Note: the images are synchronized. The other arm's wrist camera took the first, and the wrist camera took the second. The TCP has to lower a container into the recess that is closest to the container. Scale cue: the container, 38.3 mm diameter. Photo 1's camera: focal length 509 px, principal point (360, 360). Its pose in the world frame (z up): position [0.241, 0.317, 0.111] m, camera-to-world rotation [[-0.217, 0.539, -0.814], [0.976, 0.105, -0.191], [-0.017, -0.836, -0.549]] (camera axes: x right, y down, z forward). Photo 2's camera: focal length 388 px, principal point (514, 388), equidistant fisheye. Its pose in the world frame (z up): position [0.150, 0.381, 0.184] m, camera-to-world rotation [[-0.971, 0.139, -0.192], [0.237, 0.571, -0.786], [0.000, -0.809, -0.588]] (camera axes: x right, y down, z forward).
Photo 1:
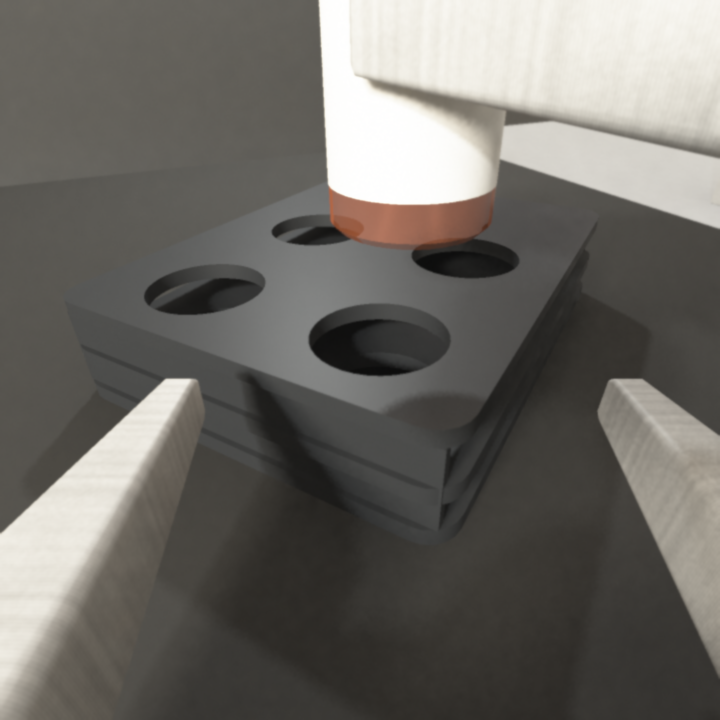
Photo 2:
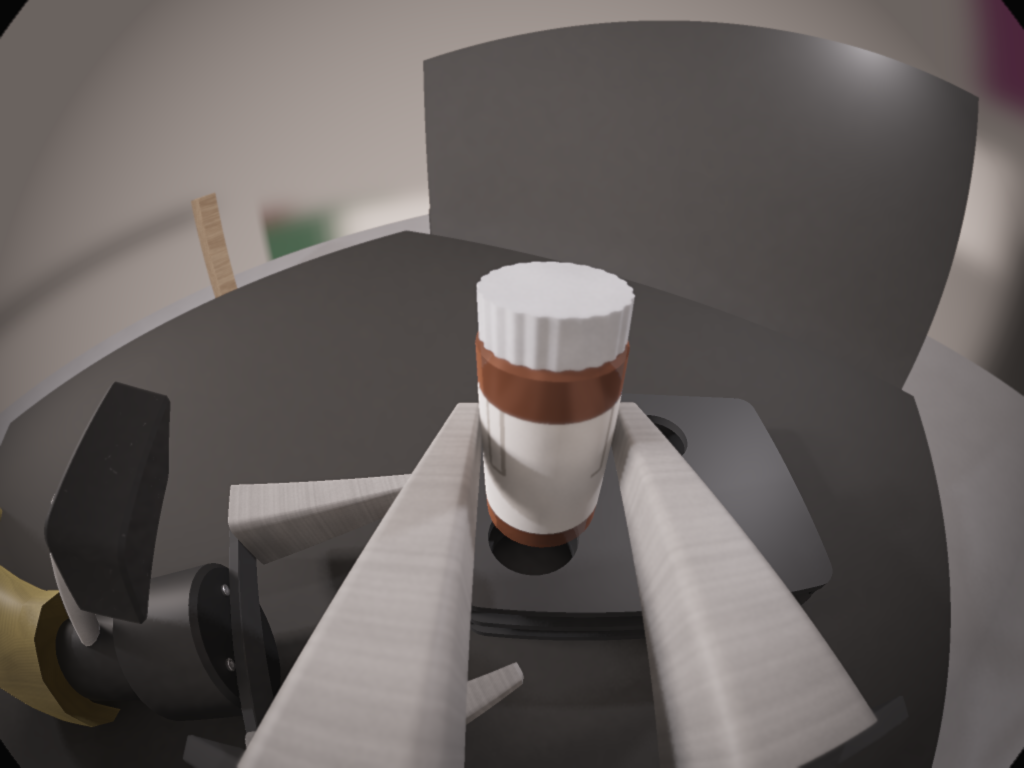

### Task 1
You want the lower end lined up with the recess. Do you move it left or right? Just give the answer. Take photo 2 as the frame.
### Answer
Left
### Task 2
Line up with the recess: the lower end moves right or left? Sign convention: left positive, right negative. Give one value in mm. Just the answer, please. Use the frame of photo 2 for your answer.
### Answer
2.0
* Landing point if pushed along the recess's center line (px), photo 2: (537, 549)
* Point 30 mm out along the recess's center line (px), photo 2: (536, 493)
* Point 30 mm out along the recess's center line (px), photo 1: (379, 231)
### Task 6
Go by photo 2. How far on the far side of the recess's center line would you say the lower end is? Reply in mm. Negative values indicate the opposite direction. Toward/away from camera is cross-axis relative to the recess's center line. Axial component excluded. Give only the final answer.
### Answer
-7.2
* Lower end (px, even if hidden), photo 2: (541, 504)
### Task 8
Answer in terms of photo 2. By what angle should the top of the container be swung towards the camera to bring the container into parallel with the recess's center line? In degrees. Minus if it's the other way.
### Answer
0.0
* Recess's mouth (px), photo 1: (379, 335)
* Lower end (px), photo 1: (409, 223)
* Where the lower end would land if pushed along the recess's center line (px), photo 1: (405, 339)
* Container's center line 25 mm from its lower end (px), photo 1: (414, 109)
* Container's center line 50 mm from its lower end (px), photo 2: (549, 392)
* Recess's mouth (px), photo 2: (533, 535)
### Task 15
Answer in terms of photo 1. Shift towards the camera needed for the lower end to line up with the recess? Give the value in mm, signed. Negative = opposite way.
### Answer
-1.6
